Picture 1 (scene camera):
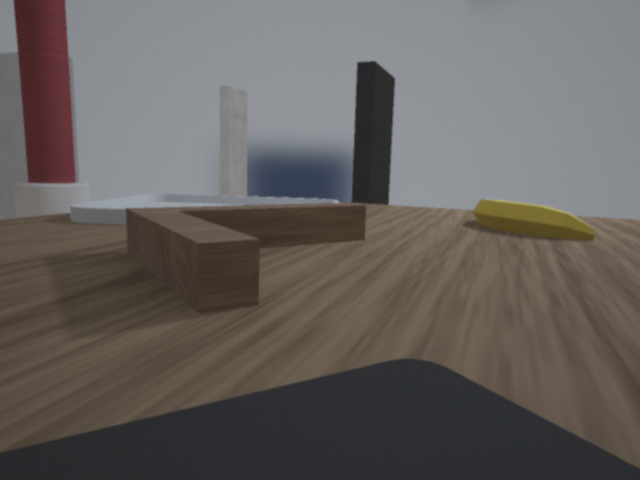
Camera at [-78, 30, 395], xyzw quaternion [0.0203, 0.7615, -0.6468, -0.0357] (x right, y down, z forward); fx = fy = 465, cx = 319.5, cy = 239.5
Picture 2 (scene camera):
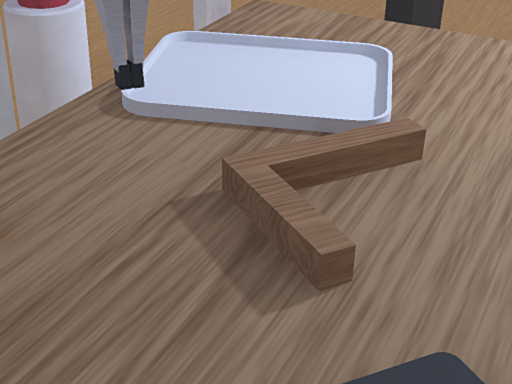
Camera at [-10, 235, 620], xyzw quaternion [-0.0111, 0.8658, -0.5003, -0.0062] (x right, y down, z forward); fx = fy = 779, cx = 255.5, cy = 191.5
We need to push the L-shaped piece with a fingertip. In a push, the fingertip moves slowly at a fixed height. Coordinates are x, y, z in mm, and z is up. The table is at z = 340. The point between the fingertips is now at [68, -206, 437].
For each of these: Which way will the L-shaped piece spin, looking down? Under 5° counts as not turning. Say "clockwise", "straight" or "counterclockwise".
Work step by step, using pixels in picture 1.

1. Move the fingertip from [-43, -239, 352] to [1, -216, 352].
Center of mass: [235, 234]
Path: [221, 236] to [131, 241]
Looking along the push, its line passes 1 mm right of the center of mass.
That leaves almost no lever to turn it.
Answer: straight
